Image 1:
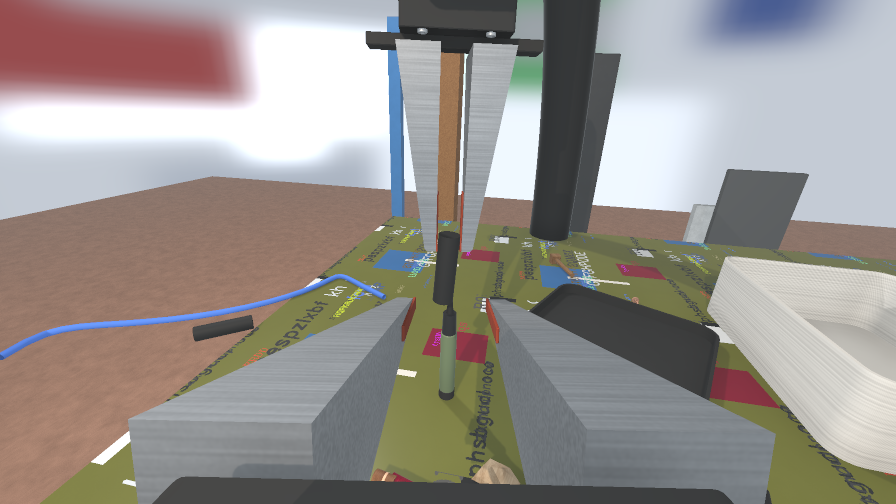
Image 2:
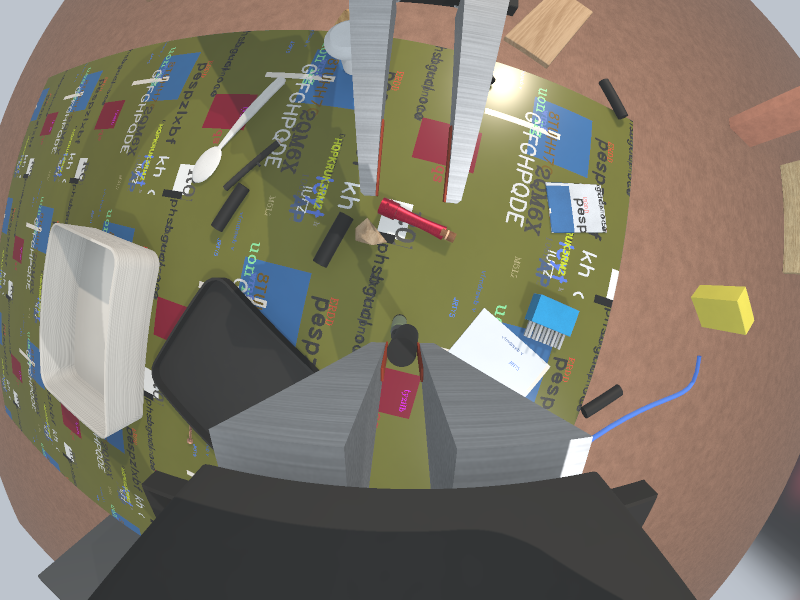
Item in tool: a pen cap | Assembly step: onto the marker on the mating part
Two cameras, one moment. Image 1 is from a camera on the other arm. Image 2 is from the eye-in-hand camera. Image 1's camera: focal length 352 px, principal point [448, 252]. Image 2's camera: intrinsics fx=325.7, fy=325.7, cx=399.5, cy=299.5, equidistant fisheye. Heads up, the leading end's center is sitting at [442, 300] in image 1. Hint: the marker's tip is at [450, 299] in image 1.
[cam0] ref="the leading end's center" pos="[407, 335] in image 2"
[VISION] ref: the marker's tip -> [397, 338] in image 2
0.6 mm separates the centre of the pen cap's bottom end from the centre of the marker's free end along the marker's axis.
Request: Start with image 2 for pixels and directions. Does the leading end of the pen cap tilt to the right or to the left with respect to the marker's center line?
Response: Right
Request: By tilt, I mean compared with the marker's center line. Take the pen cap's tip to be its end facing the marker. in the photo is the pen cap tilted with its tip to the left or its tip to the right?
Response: right
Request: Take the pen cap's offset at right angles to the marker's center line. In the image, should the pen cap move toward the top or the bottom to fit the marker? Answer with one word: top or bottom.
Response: bottom
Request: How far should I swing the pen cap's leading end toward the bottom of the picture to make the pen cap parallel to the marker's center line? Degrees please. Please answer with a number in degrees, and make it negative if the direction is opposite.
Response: 0
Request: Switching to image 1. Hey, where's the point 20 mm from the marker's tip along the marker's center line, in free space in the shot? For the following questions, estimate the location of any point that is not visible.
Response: [451, 272]
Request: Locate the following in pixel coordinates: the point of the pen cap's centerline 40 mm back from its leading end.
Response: [448, 243]
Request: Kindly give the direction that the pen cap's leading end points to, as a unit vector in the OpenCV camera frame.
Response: [-0.10, 0.92, 0.37]
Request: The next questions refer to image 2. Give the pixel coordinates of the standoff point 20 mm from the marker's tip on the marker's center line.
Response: [397, 345]
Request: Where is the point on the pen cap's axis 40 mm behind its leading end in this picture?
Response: [402, 349]
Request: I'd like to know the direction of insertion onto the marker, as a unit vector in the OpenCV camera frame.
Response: [0.01, -0.06, 1.00]
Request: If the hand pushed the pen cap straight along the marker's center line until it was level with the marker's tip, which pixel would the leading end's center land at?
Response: [407, 335]
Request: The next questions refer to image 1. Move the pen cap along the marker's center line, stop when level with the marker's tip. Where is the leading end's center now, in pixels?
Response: [442, 301]
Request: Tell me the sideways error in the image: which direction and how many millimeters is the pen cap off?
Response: Left, 5 mm
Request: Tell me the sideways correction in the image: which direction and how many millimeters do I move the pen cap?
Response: Right, 5 mm
